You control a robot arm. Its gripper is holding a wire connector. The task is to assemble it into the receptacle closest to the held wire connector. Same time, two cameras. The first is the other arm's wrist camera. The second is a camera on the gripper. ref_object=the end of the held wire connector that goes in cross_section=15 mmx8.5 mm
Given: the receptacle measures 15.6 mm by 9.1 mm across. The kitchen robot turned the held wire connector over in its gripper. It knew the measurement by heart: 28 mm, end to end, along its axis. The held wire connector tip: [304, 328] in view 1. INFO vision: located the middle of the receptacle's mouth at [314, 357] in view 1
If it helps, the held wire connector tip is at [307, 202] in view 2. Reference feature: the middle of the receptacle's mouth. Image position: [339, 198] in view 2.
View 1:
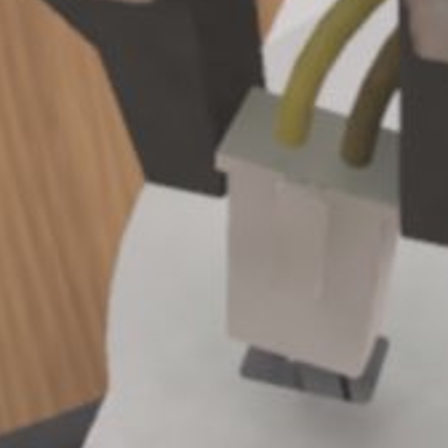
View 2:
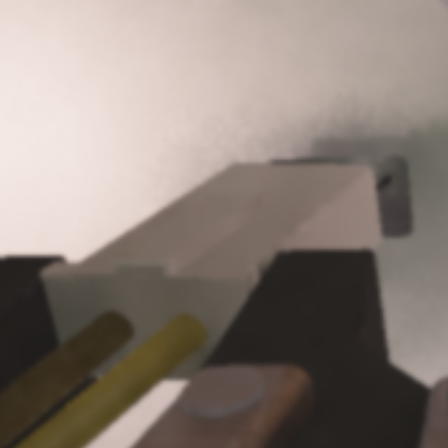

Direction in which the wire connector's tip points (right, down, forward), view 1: [-0.15, 0.56, 0.81]
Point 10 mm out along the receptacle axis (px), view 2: [313, 220]

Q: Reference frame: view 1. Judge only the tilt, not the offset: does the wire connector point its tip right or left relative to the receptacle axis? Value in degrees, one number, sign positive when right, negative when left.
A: -12

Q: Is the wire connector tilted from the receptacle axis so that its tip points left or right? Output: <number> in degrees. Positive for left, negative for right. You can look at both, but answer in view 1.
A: 12

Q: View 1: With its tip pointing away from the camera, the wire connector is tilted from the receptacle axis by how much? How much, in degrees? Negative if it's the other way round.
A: -2

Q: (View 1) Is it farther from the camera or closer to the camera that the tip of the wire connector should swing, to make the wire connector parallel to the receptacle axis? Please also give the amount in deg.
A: 2° farther
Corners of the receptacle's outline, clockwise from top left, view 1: [262, 310], [392, 337], [369, 406], [236, 377]
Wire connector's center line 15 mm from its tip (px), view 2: [234, 262]

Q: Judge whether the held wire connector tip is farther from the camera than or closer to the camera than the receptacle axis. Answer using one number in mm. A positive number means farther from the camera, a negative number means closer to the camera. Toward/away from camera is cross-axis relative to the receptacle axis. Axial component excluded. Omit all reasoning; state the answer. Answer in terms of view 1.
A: -1.7
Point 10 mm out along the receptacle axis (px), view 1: [303, 311]
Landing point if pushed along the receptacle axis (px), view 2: [332, 184]
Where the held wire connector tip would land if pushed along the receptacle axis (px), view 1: [315, 370]

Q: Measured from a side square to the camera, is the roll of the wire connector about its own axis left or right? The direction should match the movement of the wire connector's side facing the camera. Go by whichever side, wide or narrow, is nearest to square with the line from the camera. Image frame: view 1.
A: Left
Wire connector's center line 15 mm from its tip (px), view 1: [314, 238]
